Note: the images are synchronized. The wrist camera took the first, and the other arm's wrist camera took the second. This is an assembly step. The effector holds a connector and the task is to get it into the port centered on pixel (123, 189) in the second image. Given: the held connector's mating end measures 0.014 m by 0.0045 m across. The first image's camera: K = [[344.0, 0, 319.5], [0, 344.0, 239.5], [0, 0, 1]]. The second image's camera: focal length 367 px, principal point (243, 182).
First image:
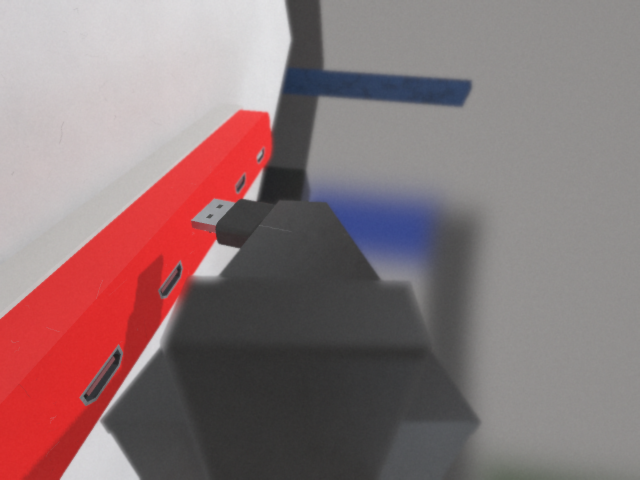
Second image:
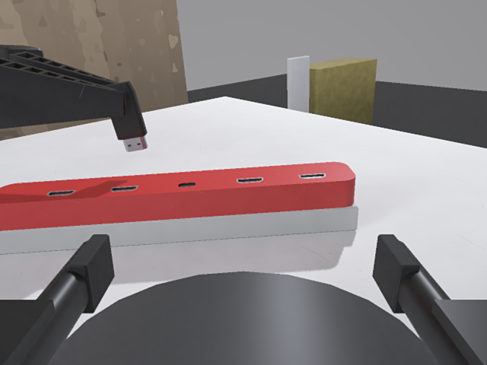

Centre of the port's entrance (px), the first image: (171, 281)
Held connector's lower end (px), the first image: (203, 214)
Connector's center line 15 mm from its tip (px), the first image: (247, 223)
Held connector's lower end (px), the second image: (136, 149)
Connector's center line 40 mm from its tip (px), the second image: (117, 88)
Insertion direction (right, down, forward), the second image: [0.06, 0.91, 0.40]
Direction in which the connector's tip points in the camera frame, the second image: [0.17, 0.89, 0.42]
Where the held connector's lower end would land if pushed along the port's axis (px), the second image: (140, 171)
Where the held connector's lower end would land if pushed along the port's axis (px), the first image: (158, 209)
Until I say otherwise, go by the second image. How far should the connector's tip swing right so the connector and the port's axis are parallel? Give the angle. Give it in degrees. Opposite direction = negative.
-6
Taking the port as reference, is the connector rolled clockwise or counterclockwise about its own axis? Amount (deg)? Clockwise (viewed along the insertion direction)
Clockwise, 1°
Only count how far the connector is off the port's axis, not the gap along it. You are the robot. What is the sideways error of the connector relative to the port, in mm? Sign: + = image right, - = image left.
+12 mm
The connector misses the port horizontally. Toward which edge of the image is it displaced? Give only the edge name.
right
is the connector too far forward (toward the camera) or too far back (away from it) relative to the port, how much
too far back, 25 mm
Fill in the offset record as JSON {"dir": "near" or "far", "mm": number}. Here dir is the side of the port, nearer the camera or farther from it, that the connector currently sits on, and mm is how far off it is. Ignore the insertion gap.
{"dir": "far", "mm": 25}
